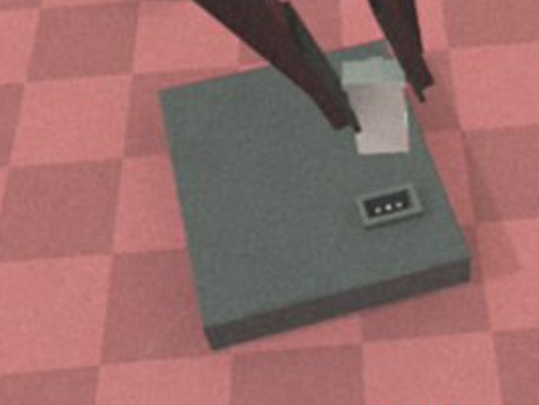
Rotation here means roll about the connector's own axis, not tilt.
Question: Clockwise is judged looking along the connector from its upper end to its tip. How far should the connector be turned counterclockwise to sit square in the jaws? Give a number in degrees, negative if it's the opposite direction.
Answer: 17.8

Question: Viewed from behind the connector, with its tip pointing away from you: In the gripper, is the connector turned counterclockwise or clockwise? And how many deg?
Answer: 17.8° clockwise
